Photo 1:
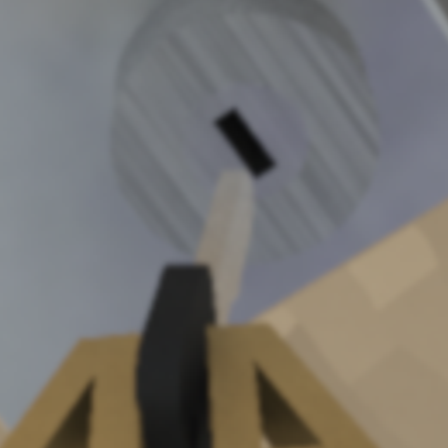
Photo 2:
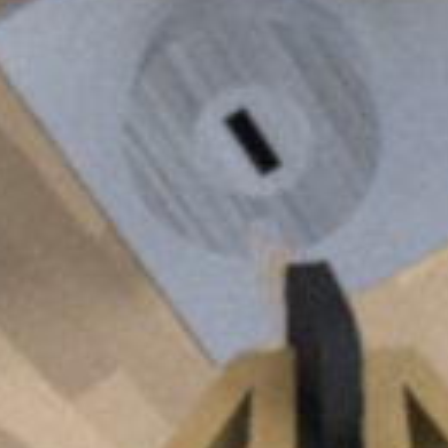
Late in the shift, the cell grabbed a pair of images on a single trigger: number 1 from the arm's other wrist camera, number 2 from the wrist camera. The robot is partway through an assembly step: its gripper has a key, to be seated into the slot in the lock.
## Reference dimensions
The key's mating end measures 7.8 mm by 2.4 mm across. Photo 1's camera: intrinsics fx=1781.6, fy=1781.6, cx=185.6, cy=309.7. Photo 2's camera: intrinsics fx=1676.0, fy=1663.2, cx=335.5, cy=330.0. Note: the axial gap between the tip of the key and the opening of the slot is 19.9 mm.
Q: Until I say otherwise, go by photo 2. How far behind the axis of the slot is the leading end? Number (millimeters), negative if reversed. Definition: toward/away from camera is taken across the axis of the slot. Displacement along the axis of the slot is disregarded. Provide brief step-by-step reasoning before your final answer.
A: Photo 2: leading end at (259, 234), slot at (252, 142)
Photo 1: leading end at (240, 192), slot at (245, 143)
Let g be the gap along the axis, d the offset away from photo 2's camera, and s the offset to the right in photo 2
s ≈ 1.4 mm
In photo 2 it looks 9.7 mm out along the axis: 0.36 g + 0.93 d - 0.01 s = 9.7
In photo 1 it looks 4.7 mm out along the axis: 0.38 g - 0.92 d - 0.13 s = 4.7
Solving: g = 19.7 mm, d = 2.8 mm
=> +2.8
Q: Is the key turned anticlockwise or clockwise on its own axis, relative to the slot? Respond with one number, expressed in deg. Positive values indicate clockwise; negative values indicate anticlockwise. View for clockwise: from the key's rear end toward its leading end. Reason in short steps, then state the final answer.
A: Across its leading end, its midline runs from (248, 235) to (270, 233)
Matched to the slot, that would run from (250, 240) to (269, 228)
So it's rolled about 30° clockwise
=> +30
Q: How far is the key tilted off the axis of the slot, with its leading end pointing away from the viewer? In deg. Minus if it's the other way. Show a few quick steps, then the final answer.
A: Leading end at (259, 234)
30 mm back along its center line: (309, 352)
If it were straight, that would be at (251, 370)
The difference has a component of 19.5 px toward the viewer
At about 9.83 px/mm, that's 19.5 / 9.83 = 2.0 mm
Its rear end leans asin(2.0 / 30) = 4° that way, so its leading end points away from the viewer
=> +4
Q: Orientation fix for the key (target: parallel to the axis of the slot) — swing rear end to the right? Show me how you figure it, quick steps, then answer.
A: Leading end at (259, 234)
30 mm back along its center line: (309, 352)
If it were straight, that would be at (251, 370)
The difference has a component of 55.8 px to the right
At about 11.24 px/mm, that's 55.8 / 11.24 = 5.0 mm
Its rear end leans asin(5.0 / 30) = 10° that way, so its leading end points to the left
=> No
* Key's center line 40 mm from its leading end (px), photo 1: (178, 420)
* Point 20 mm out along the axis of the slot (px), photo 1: (254, 219)
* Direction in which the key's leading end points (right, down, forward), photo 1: [0.15, -0.51, 0.85]
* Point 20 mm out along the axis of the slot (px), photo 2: (247, 210)
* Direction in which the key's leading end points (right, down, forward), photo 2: [-0.19, -0.40, 0.90]
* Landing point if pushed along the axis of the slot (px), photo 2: (263, 165)
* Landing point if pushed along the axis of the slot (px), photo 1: (232, 119)
